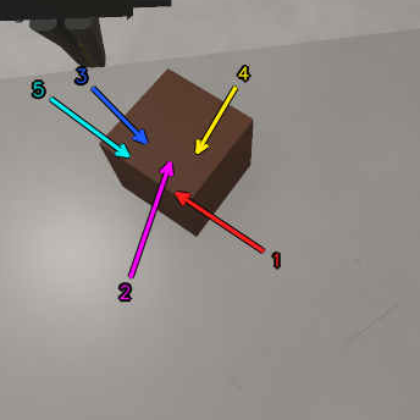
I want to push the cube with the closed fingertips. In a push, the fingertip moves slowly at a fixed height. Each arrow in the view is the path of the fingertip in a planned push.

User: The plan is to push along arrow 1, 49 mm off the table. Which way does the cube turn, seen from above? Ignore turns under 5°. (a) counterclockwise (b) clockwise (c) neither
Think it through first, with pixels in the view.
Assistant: The push goes from (262, 250) to (177, 194).
In the view, it goes mostly left.
The center of mass is at (182, 155). Projected to the push's height, it's at (179, 140).
The push's line passes below the center of mass.
Pushing left, below the center of mass, turns it clockwise.
Answer: b
